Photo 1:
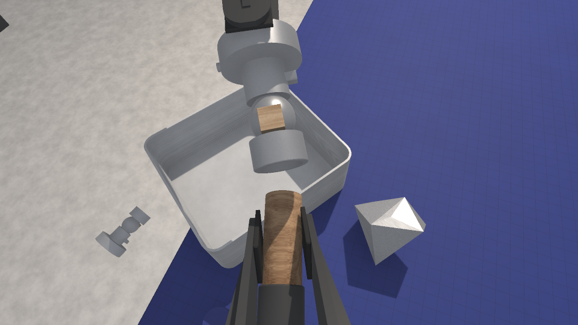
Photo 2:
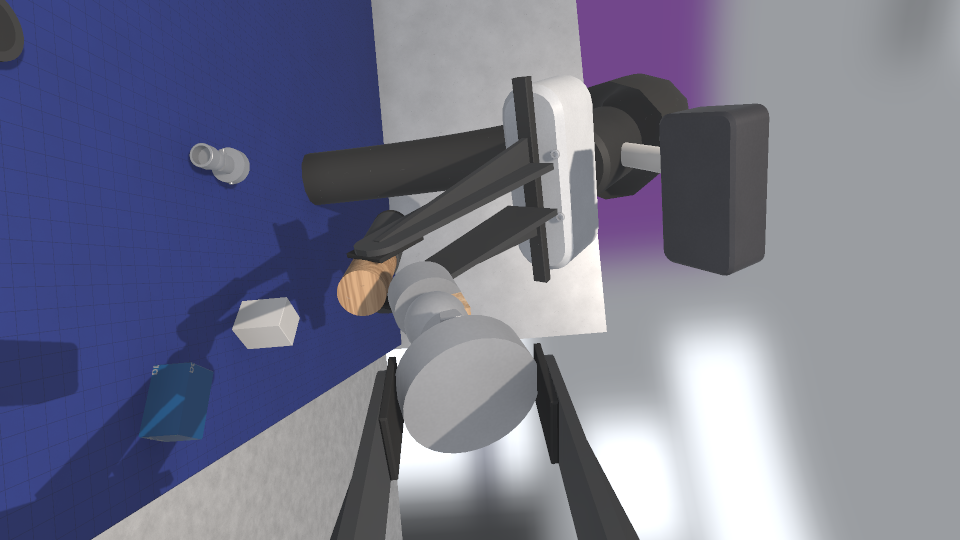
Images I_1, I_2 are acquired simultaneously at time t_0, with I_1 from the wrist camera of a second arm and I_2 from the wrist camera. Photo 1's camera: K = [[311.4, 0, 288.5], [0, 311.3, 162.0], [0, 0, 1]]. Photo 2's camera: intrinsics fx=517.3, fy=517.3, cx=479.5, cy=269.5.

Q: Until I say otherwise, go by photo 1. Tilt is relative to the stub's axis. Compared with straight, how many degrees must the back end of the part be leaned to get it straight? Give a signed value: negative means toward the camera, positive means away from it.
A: +14°

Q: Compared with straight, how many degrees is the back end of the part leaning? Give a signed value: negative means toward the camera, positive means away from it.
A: -14°

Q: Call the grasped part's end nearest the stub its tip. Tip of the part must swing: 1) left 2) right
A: 1

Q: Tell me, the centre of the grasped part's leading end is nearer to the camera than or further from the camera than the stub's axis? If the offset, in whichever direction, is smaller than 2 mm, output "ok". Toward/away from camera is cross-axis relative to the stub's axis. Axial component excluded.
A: nearer

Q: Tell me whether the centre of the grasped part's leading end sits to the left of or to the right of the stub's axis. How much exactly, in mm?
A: left, 1.4 mm

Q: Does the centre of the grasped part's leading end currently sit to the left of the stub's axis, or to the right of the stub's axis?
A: left
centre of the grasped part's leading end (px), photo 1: (281, 166)
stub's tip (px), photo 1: (283, 196)
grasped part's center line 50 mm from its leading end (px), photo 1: (260, 55)
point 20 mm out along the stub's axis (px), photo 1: (284, 157)
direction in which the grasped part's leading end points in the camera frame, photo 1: [0.19, 0.96, -0.18]
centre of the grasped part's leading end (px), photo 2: (421, 291)
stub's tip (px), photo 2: (361, 293)
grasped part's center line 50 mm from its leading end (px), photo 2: (467, 385)
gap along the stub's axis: 5.4 mm
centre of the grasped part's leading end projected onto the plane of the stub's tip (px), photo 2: (421, 285)
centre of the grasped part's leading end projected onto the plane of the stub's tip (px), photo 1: (281, 179)

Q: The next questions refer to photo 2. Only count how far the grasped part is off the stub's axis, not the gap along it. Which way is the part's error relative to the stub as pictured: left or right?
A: Right

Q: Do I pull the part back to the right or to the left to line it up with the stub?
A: left

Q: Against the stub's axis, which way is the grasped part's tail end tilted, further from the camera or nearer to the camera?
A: further

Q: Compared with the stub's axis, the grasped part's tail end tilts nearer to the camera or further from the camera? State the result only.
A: further
